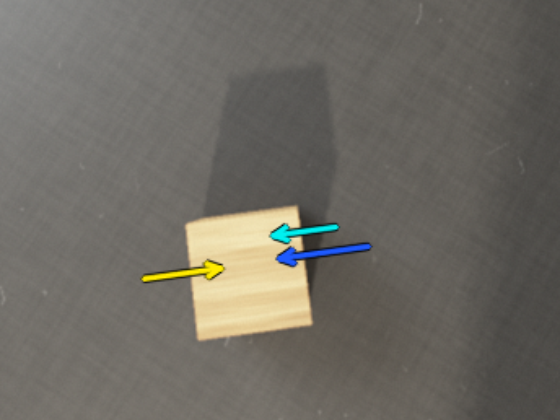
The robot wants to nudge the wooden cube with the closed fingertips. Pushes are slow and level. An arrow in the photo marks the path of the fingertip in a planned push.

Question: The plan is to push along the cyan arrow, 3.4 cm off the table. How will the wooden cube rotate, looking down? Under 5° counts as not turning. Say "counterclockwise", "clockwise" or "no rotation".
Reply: counterclockwise
